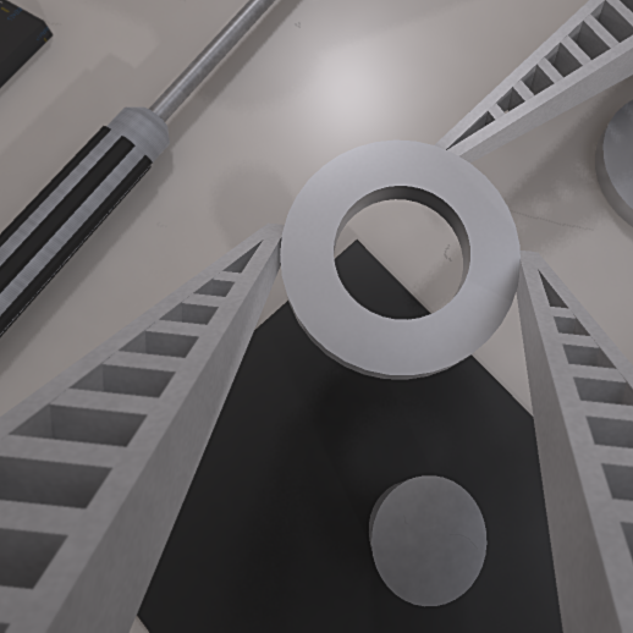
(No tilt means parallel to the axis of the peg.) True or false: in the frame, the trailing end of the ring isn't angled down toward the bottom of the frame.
False

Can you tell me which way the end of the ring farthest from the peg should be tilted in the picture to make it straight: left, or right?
Left

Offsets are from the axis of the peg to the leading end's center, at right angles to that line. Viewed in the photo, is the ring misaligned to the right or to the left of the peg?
Left

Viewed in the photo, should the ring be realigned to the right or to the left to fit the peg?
Right

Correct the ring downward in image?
Yes

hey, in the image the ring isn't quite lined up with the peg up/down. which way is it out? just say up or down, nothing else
up
